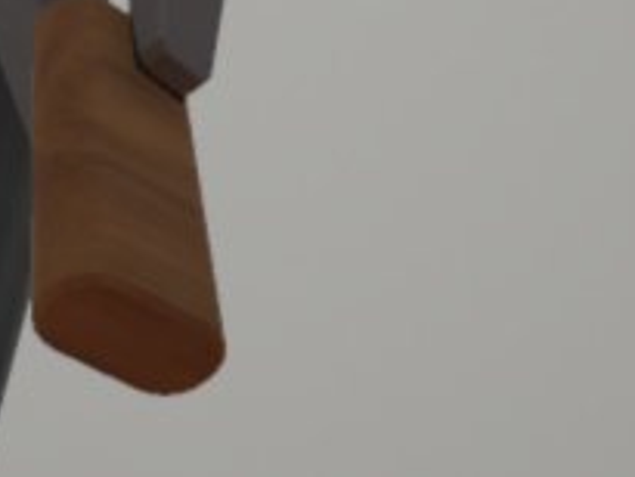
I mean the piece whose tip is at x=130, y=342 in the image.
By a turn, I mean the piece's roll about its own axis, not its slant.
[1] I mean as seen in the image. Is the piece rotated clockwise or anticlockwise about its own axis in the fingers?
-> Anticlockwise
